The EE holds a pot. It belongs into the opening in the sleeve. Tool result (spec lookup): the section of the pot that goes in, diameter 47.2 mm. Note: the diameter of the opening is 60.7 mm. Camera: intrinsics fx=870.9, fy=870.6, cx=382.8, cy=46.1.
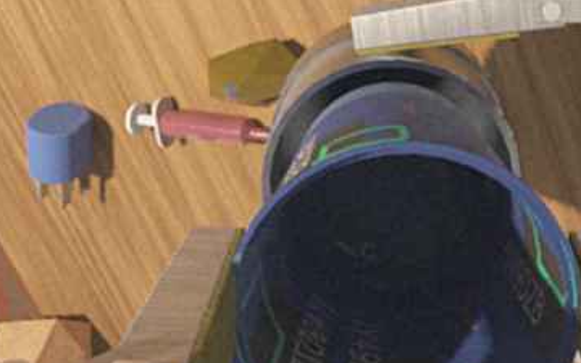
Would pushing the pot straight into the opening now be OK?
Yes. It's lined up and straight, so slide it straight in.
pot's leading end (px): (392, 176)
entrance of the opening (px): (391, 185)
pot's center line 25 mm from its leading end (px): (395, 211)
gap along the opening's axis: 1.0 mm
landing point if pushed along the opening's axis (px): (392, 174)
